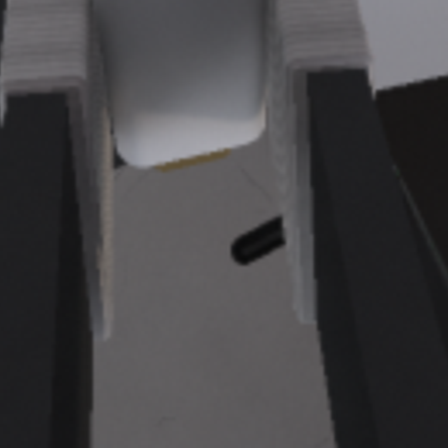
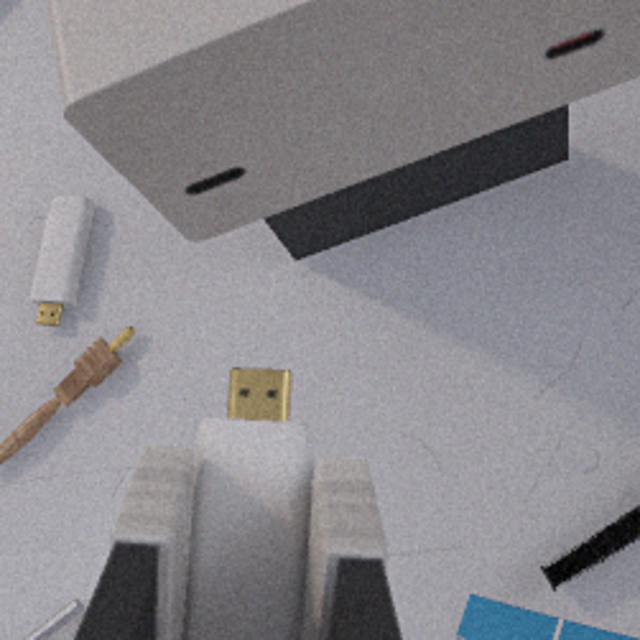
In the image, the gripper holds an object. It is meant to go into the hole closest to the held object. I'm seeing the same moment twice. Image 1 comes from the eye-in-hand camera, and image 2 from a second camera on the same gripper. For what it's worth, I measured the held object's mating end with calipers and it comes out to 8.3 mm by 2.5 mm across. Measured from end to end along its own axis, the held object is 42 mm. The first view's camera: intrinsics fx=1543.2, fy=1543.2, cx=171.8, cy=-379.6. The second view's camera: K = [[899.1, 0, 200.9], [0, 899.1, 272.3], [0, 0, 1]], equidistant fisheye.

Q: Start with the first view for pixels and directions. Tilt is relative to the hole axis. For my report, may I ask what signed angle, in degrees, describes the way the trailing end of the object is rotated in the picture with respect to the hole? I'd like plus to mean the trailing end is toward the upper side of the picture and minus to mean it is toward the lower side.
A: +19°

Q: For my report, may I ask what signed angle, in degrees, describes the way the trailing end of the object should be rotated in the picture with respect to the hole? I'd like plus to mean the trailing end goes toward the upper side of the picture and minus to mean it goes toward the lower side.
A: -19°

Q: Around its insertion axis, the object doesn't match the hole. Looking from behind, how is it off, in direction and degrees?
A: Clockwise by 9°

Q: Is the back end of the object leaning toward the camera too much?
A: Yes

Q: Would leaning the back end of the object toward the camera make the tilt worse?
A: Yes

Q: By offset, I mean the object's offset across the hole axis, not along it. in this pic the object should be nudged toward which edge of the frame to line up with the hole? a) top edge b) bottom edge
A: b

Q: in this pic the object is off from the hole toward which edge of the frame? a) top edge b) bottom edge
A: a

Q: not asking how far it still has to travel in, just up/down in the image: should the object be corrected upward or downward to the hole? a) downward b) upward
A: a

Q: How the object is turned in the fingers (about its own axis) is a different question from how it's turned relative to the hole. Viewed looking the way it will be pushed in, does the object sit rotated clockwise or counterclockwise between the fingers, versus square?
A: counterclockwise

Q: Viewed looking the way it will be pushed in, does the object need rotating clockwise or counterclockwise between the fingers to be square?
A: clockwise

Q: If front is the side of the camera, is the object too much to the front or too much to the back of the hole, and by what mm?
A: Too much to the back, 2.5 mm.

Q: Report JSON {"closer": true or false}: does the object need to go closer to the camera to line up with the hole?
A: {"closer": true}
